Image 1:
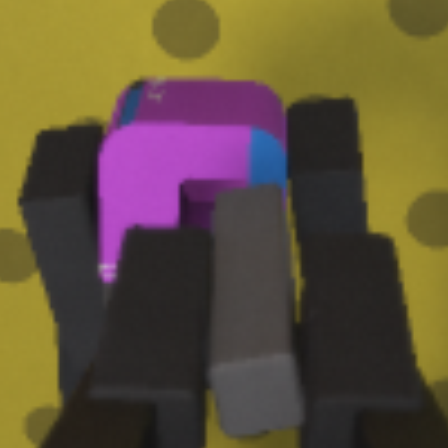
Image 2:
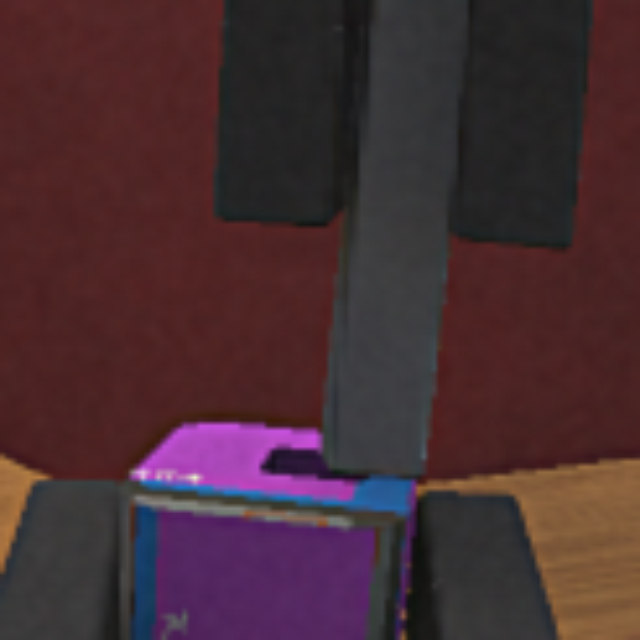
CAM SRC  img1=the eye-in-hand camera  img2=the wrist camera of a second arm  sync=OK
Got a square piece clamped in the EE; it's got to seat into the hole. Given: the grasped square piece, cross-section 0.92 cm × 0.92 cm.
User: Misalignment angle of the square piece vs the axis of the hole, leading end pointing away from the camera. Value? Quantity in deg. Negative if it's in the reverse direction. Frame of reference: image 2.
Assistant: -1
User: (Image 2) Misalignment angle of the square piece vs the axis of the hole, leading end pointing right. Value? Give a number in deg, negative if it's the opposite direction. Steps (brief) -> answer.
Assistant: Leading end at x=369, y=466
30 mm back along its center line: x=402, y=154
If it were straight, that would be at x=394, y=154
The difference has a component of 8.3 px right
At about 10.9 px/mm, that's 8.3 / 10.9 = 0.8 mm
Its rear end leans asin(0.8 / 30) = 2° that way, so its leading end points left
Answer: -2
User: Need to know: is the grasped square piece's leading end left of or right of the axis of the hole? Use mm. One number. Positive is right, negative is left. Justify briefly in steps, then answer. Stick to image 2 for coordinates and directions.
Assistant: Leading end at x=369, y=466, hole at x=318, y=464
Gap along the axis ≈ 0.3 mm
Pushed straight in, it lands at x=369, y=469
Its miss has a component of 51.5 px right
Scale that way ≈ 10.4 px/mm
Offset = 51.5 / 10.4 = 5.0 mm
Answer: 5.0
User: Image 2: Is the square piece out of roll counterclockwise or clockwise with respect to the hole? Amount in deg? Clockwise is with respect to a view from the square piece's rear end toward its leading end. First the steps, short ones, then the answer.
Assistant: Across its leading end, its midline runs from x=328, y=463 to x=411, y=469
Matched to the hole, that would run from x=328, y=460 to x=411, y=471
So it's rolled about 13° counterclockwise
Answer: Counterclockwise, 13°
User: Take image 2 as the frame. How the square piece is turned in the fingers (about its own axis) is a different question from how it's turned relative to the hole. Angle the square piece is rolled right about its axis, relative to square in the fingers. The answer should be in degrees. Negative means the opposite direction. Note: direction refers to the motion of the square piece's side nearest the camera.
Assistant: 13
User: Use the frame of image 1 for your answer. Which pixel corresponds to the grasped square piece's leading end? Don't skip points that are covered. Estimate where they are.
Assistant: x=252, y=215
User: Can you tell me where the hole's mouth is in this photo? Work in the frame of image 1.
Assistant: x=216, y=213
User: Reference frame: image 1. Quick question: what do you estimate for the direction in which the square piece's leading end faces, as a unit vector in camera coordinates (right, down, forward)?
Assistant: [0.01, -0.45, 0.89]
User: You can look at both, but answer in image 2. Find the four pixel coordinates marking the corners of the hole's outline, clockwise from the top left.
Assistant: x=273, y=445, x=377, y=456, x=367, y=483, x=255, y=472
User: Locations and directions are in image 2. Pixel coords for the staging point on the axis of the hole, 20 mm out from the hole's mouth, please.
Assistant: x=333, y=259
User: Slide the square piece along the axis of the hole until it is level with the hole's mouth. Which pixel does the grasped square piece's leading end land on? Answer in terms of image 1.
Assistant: x=252, y=214
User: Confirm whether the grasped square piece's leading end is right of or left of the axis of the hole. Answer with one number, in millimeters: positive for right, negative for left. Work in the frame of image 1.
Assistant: 5.0
